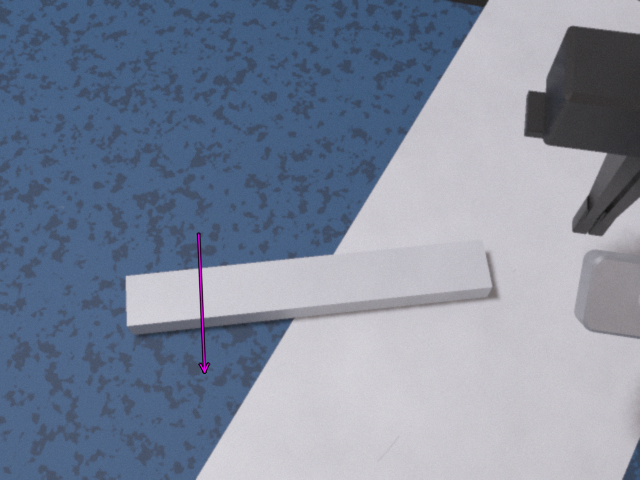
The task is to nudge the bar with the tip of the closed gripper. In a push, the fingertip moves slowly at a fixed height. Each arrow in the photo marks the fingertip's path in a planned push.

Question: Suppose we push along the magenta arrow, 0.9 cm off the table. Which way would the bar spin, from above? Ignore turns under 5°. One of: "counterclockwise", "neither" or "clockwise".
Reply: counterclockwise
